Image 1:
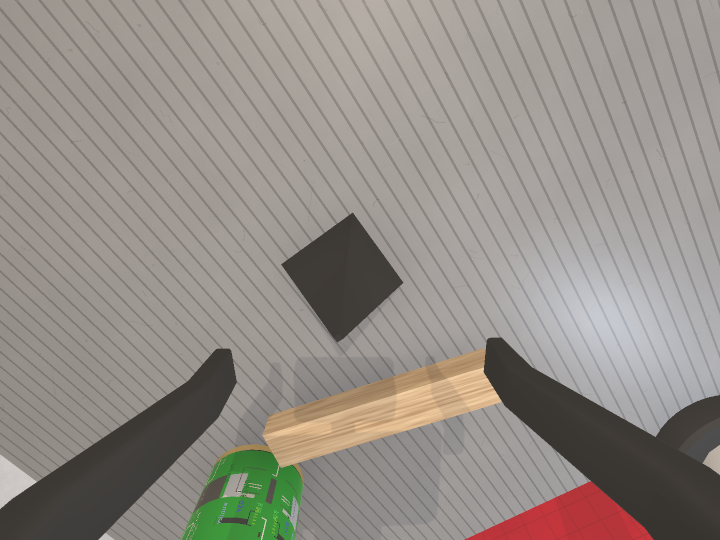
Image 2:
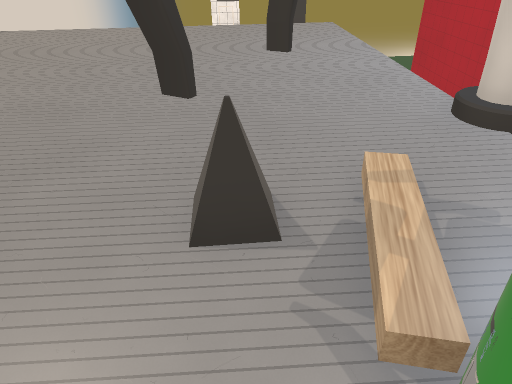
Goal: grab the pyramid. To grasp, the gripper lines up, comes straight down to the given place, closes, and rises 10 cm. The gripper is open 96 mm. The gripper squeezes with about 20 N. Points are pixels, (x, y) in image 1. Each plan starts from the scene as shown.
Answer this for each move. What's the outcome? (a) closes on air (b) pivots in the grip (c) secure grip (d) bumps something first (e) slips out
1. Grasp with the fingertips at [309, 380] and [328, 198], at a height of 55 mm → e
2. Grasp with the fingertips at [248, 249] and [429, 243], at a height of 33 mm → e
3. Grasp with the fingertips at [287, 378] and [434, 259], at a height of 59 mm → c
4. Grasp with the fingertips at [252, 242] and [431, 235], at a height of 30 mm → e
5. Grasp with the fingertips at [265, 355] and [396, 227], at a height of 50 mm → c
